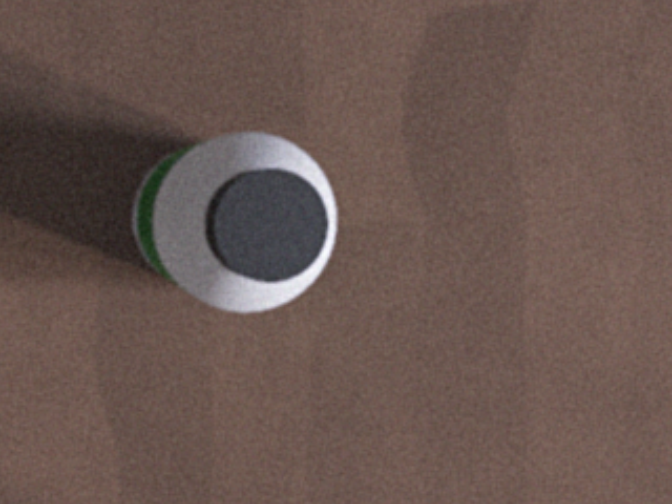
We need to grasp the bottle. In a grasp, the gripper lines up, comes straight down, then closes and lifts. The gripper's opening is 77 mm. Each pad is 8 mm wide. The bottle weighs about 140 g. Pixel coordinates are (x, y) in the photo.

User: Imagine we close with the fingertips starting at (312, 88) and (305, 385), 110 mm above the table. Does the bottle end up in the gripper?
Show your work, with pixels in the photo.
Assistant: Way in: clear.
The fingers overlap it by 21 mm from their tips.
They meet a corner or a slope.
That's too steep for friction to hold.
Answer: No
